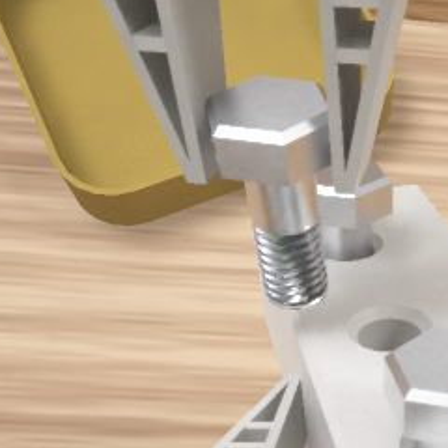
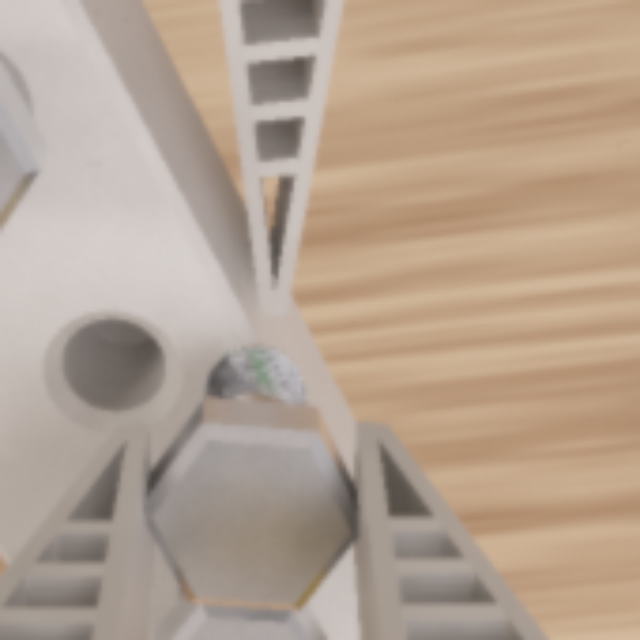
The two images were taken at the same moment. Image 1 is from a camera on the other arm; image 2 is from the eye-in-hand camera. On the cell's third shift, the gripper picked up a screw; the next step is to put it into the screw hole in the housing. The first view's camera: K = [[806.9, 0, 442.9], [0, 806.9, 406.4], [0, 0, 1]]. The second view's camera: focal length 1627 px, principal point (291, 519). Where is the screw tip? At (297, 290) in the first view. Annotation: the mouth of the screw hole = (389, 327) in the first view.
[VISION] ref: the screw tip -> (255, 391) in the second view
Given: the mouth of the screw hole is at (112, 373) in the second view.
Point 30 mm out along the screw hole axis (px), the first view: (387, 175)
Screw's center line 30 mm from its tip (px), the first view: (274, 140)
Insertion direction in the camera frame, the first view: [-0.03, 0.78, 0.62]
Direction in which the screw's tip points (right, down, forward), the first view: [-0.02, 0.68, 0.73]
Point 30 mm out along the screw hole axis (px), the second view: (90, 512)
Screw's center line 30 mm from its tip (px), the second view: (252, 498)
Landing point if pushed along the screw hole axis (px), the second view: (255, 361)
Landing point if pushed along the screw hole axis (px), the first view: (300, 324)
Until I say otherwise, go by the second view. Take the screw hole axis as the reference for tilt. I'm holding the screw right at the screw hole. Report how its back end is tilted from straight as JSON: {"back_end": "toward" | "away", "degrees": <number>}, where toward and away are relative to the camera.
{"back_end": "toward", "degrees": 9}
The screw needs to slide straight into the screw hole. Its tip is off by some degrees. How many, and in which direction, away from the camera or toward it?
9 degrees, away from the camera.
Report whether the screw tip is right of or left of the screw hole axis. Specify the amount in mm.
Right, 16.6 mm
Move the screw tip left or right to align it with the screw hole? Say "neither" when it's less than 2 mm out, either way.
Left
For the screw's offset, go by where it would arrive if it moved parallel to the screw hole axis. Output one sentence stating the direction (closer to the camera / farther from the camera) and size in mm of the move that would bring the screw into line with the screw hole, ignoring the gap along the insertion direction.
Move it 3.4 mm farther from the camera.
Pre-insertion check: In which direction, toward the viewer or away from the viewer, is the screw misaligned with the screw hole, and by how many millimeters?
Toward the viewer, 3.4 mm
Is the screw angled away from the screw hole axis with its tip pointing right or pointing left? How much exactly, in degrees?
Right, 1°
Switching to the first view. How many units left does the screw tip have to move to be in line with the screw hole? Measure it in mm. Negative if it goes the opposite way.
-16.8
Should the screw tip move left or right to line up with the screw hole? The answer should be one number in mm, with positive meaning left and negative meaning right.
-16.8
